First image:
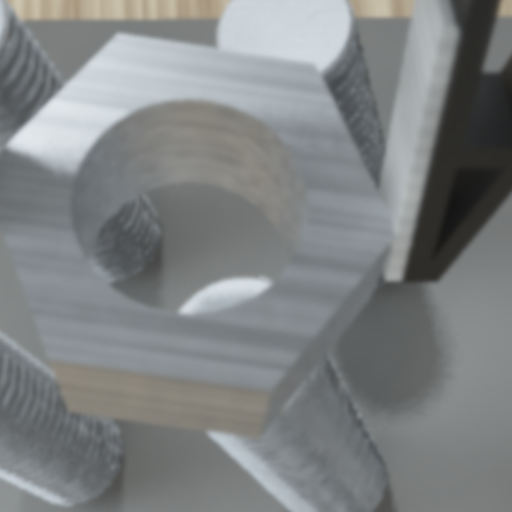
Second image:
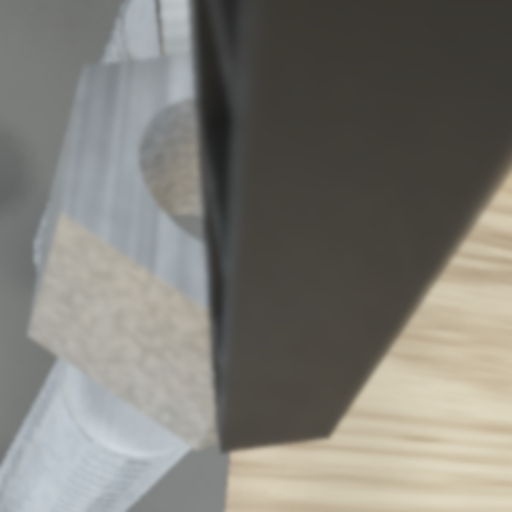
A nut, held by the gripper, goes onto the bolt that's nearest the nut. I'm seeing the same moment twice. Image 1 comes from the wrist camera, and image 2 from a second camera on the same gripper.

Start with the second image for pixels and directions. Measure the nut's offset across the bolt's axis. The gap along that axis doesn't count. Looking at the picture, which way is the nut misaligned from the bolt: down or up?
Up

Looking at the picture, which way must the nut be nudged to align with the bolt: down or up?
Down

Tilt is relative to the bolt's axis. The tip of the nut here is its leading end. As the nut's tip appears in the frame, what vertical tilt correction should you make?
Tip tilted up

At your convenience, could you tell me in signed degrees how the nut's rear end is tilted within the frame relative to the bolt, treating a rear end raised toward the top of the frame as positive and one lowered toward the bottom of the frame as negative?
+16°

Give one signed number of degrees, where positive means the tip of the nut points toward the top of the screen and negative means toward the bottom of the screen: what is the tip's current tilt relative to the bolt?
-16
